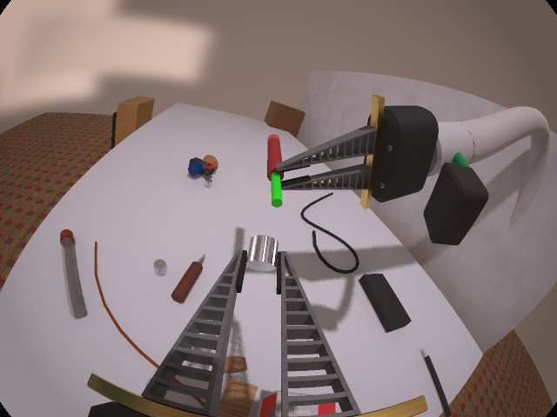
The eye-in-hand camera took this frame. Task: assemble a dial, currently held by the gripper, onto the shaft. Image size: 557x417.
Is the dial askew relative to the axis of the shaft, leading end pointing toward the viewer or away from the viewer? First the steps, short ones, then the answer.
If it were straight, the dial would be seen about 49° from end-on
It's seen about 63° from end-on
Its rear end leans 63 - 49 = 14° away from the viewer, so its leading end points toward the viewer
Final answer: toward
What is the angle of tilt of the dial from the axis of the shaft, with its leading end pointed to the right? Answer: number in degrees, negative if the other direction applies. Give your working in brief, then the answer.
Leading end at (264, 242)
10 mm back along its center line: (261, 259)
If it were straight, that would be at (264, 257)
The difference has a component of 2.8 px to the left
At about 2.06 px/mm, that's 2.8 / 2.06 = 1.4 mm
Its rear end leans asin(1.4 / 10) = 8° that way, so its leading end points to the right
Final answer: 8
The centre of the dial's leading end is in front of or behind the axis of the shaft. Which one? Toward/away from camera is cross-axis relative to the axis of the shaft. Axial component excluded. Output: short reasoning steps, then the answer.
Leading end at (264, 242), shaft at (277, 203)
Gap along the axis ≈ 28.9 mm
Pushed straight on, it lands at (264, 206)
Its miss has a component of 2.9 px away from the viewer
Scale that way ≈ 1.28 px/mm
Offset = 2.9 / 1.28 = 2.3 mm
Final answer: behind
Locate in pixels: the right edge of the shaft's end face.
(282, 203)
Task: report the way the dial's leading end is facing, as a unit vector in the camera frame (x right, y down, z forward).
[0.10, -0.80, 0.59]
